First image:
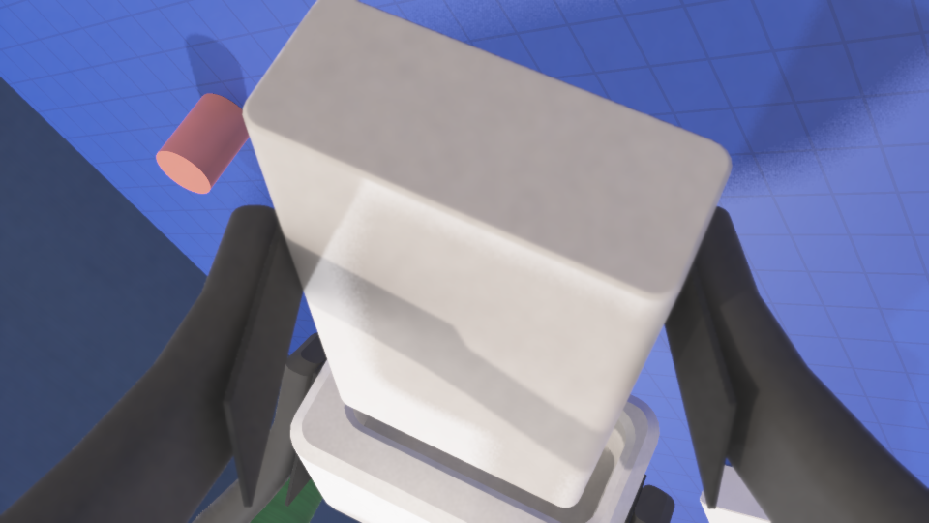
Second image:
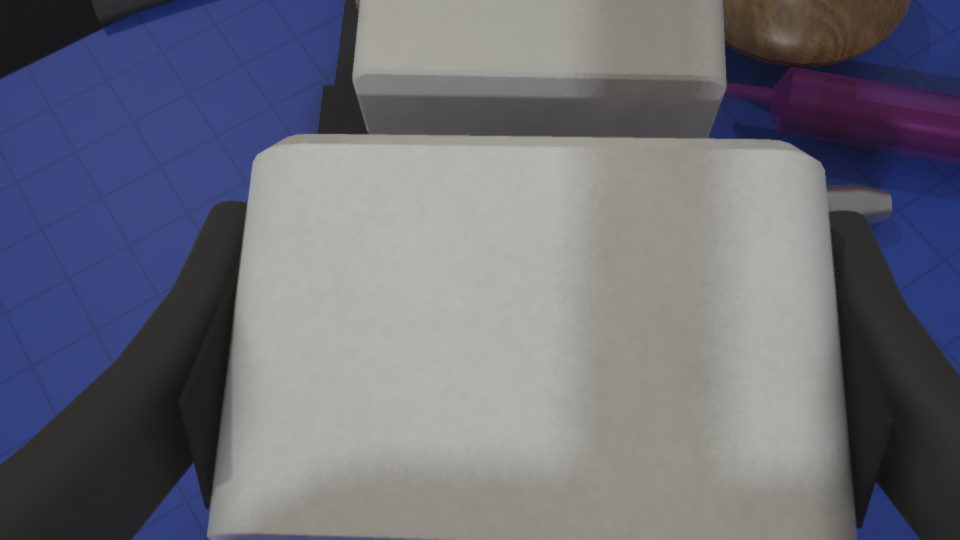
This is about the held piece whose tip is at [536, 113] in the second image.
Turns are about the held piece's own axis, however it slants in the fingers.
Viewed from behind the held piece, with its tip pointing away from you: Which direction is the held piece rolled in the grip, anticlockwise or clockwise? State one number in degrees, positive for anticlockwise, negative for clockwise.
-25.4

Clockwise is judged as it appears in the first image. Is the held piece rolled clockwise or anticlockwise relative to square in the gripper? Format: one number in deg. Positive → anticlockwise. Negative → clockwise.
-25.4

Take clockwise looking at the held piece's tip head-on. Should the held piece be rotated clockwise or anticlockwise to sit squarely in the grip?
Clockwise
